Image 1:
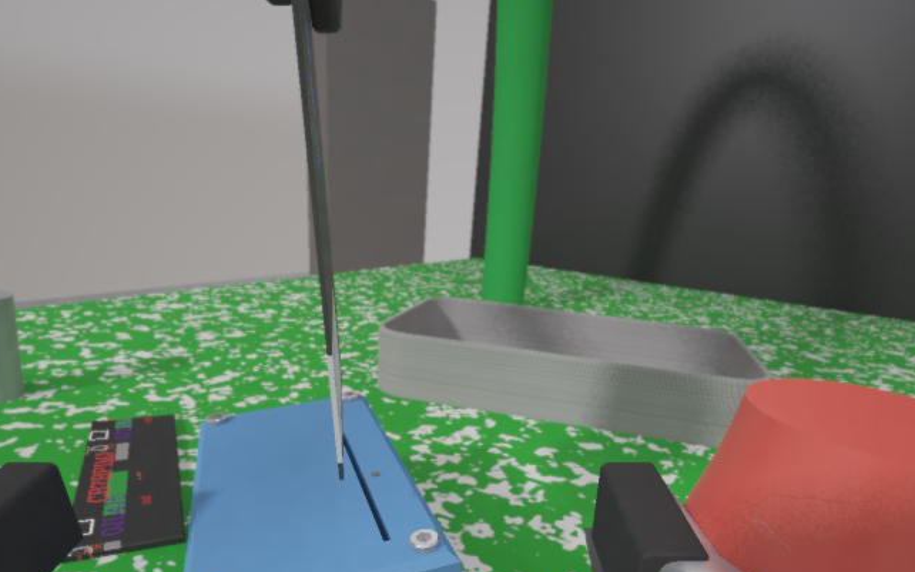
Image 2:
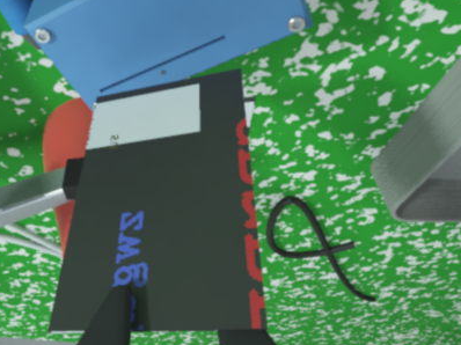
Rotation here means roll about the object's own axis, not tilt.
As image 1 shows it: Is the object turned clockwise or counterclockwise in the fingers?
Counterclockwise
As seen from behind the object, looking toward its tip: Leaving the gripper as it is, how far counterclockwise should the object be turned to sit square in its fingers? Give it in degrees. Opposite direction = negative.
-15
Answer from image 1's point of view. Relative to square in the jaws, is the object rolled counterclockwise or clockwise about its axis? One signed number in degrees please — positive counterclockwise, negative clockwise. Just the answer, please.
15
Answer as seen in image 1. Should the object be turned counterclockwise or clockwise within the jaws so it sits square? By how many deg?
15° clockwise
